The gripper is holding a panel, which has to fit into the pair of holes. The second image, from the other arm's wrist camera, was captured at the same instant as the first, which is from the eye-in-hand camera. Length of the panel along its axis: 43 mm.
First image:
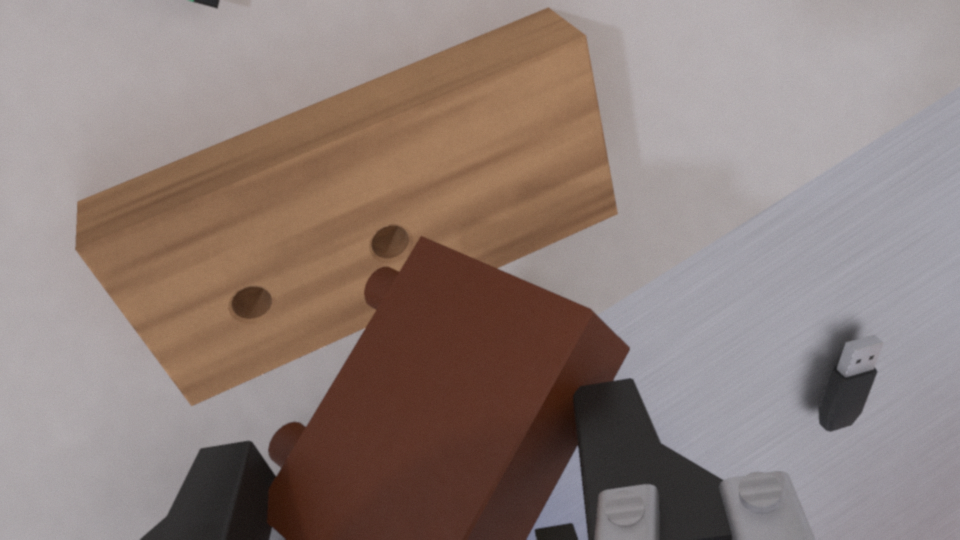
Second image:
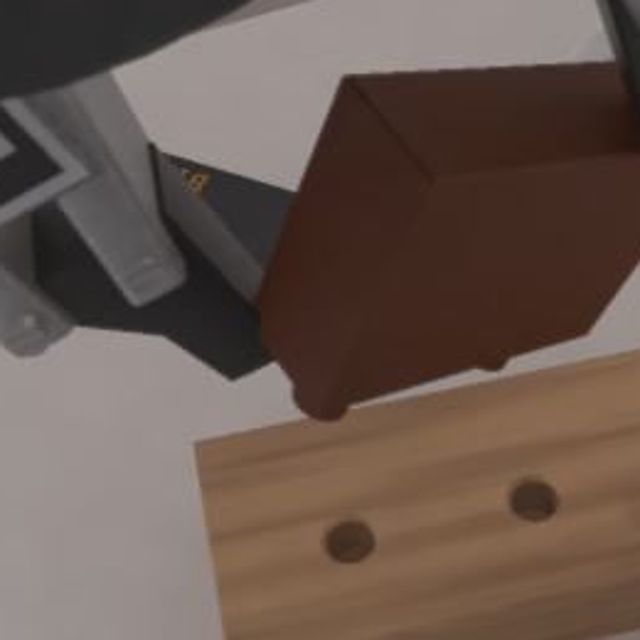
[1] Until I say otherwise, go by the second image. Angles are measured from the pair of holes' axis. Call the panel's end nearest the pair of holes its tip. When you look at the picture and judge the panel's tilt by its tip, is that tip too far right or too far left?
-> The tip is too far left.

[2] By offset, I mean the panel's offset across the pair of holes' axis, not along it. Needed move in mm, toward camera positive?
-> 3.8 mm

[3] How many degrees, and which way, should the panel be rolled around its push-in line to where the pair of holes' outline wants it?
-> 24° clockwise.

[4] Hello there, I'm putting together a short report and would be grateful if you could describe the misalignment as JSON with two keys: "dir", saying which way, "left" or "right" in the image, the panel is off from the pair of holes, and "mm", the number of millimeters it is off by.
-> {"dir": "left", "mm": 3.7}

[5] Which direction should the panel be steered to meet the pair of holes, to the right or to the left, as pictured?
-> It should be steered to the right.

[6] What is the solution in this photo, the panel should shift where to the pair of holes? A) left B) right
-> B

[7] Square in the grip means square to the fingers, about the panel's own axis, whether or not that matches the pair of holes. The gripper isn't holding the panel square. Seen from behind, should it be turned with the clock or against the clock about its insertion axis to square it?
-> It should be turned with the clock.

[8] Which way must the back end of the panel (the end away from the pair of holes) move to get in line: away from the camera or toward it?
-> Toward it
